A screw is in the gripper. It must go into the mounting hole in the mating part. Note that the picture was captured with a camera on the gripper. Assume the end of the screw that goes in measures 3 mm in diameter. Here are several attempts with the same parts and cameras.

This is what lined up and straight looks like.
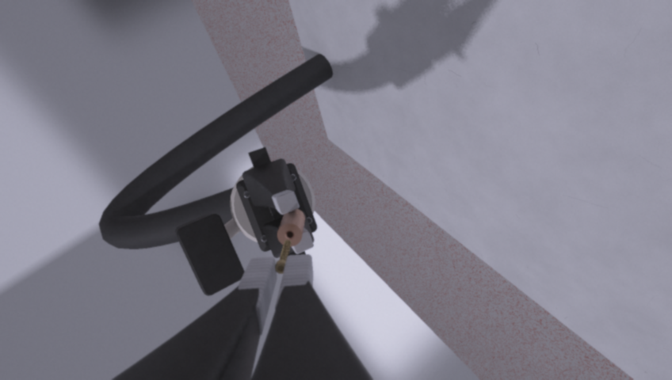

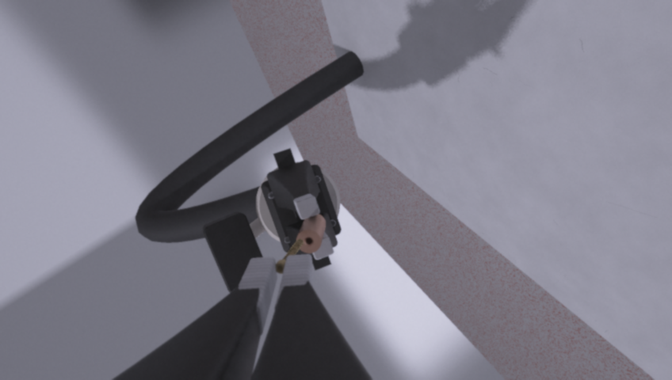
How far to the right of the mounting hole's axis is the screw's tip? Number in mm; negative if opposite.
-3.4

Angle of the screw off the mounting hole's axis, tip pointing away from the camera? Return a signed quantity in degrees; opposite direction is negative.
-4
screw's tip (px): (300, 241)

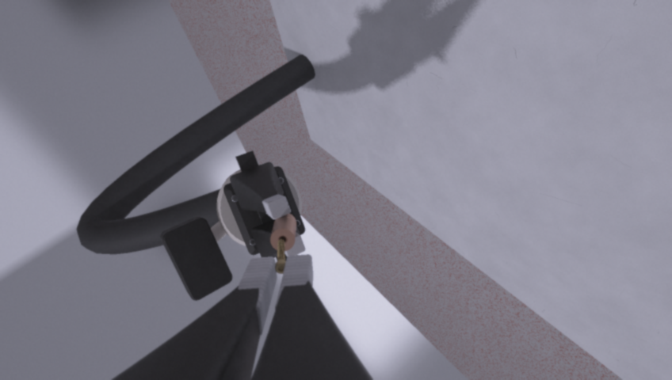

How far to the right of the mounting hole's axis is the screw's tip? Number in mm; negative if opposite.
-0.5
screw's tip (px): (281, 242)

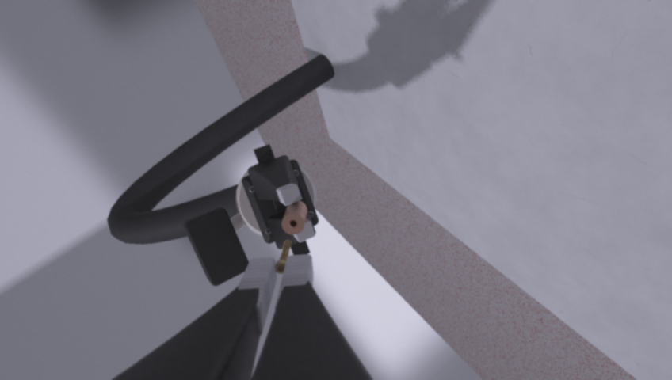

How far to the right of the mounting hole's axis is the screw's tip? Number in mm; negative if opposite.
-0.1

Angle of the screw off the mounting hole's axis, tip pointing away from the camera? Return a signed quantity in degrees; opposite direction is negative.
0
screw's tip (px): (287, 242)
